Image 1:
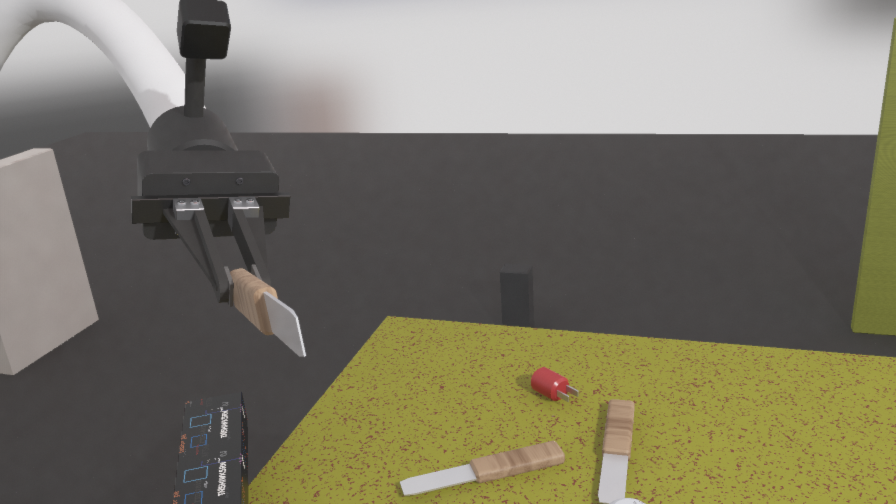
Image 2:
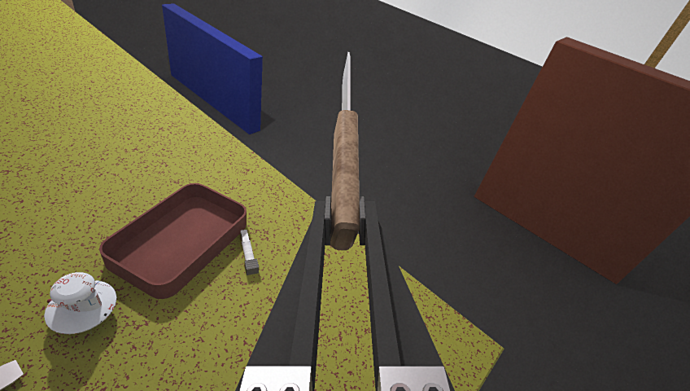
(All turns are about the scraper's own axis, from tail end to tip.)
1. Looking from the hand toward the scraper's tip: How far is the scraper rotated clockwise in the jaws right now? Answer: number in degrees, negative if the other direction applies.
10.3
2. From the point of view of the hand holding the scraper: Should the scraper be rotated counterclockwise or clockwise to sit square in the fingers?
counterclockwise
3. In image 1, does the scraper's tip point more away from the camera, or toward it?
toward
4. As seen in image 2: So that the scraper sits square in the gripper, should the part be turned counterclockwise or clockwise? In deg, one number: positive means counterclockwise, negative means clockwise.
10.3
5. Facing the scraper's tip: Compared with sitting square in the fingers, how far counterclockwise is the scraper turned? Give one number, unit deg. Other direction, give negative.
10.3
